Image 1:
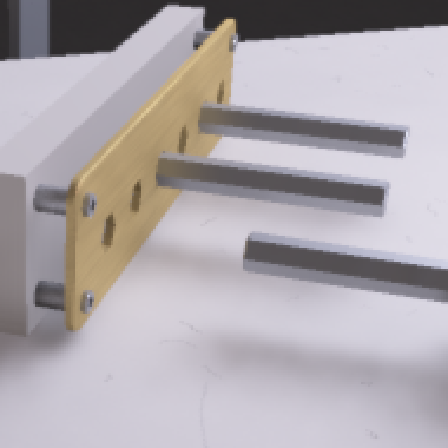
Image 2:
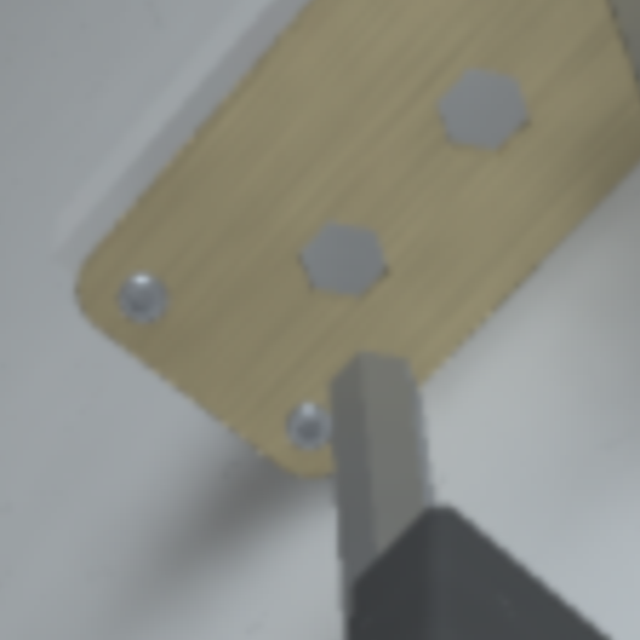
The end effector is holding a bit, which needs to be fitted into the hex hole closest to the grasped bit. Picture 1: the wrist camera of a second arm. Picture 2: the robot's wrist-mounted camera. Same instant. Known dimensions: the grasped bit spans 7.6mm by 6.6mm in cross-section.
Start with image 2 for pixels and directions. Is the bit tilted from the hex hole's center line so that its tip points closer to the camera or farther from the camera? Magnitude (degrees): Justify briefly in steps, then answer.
If it were straight, the bit would be seen about 27° from end-on
It's seen about 27° from end-on
Its back end leans 27 - 27 = 0°
Final answer: 0 degrees
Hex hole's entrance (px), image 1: [108, 233]
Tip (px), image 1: [246, 251]
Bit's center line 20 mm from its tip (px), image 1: [353, 267]
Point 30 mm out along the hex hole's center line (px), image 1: [261, 256]
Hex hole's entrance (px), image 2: [344, 264]
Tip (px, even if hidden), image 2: [375, 388]
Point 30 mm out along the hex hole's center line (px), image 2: [355, 425]
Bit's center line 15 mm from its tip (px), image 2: [383, 483]
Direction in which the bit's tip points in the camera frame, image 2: [-0.12, -0.61, 0.78]
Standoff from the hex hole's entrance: 26.6 mm
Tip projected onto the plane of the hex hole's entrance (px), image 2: [363, 248]
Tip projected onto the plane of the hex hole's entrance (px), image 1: [112, 230]
